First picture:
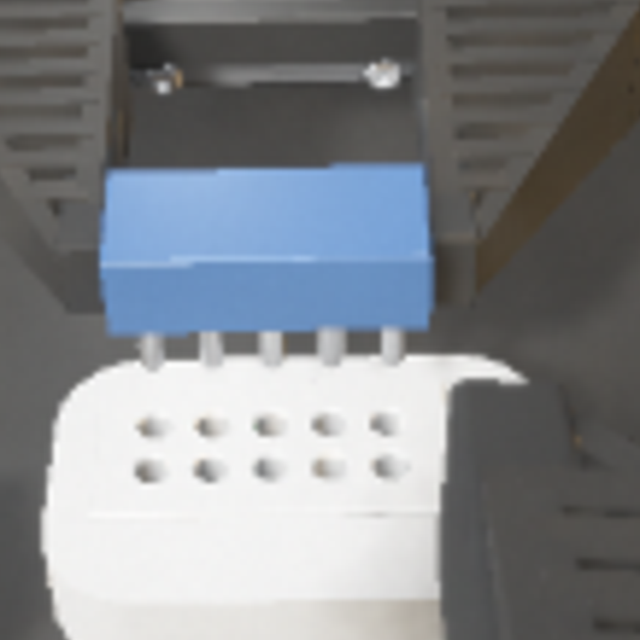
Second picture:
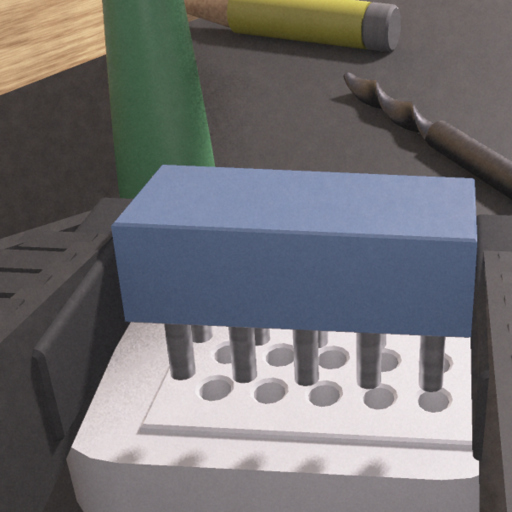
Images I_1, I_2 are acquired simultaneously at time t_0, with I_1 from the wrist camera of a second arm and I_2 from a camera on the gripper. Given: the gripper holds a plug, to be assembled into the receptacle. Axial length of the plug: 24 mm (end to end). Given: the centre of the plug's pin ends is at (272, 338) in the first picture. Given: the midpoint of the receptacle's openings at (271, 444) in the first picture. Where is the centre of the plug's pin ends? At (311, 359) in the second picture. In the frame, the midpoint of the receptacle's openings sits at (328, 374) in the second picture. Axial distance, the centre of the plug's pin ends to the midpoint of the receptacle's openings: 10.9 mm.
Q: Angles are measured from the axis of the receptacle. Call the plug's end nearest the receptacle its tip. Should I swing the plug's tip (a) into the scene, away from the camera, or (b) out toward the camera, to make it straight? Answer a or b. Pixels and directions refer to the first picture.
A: b
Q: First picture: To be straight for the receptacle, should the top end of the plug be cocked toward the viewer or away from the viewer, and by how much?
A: Away from the viewer, 3.4°
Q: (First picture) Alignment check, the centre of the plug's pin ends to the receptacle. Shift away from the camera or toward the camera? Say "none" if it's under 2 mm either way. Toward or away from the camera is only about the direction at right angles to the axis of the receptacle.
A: Toward
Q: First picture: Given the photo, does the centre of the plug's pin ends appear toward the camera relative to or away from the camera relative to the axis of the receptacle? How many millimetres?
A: 9 mm away
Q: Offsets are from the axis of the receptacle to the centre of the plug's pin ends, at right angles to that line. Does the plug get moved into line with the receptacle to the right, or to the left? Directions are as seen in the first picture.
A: left
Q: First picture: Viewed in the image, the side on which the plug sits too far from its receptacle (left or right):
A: Right
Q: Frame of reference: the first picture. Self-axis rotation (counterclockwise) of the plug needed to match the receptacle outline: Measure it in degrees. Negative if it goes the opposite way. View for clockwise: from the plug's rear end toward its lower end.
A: -0.3
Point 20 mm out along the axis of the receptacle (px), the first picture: (265, 339)
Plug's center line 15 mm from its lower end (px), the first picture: (268, 261)
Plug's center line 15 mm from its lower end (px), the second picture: (308, 261)
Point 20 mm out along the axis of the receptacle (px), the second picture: (324, 263)
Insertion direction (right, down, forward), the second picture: [-0.03, 0.88, 0.48]
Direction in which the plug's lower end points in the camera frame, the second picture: [-0.04, 0.90, 0.42]
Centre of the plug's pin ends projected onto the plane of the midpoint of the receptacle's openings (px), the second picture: (314, 420)
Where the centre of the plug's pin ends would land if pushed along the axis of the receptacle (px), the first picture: (275, 394)
